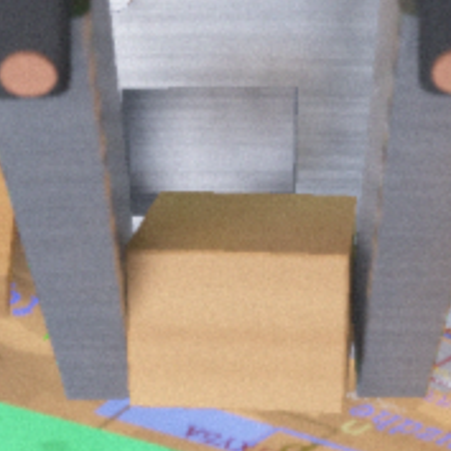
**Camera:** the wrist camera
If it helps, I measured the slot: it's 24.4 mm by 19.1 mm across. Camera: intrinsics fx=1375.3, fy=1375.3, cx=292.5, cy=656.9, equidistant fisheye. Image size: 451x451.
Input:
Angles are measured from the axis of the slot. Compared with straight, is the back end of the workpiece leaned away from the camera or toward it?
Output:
Toward the camera
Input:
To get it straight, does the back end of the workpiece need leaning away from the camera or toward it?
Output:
Away from the camera
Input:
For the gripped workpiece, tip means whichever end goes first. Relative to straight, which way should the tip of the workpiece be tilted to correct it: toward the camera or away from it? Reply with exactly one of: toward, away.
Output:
toward
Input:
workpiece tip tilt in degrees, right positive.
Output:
6
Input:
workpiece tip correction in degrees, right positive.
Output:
-6
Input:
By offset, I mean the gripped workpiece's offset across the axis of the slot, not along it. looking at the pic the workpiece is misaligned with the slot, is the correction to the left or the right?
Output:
to the left
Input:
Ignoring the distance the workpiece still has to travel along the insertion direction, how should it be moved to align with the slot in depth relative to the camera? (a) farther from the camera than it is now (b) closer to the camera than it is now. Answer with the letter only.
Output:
b
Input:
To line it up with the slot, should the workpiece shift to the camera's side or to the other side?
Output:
the camera's side
